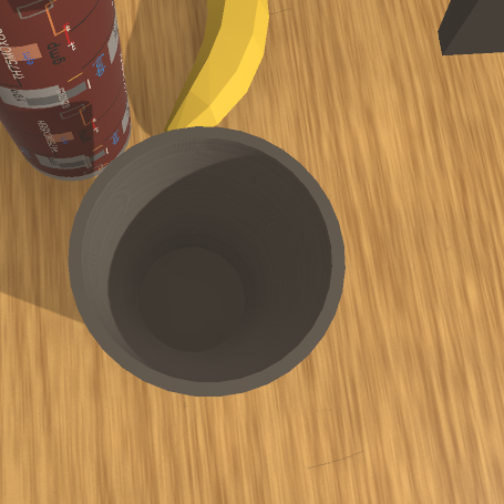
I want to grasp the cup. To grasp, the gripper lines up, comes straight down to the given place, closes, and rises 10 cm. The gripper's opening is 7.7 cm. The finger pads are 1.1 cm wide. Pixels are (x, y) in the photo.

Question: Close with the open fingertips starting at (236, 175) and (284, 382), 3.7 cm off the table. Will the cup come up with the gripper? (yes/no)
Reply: yes
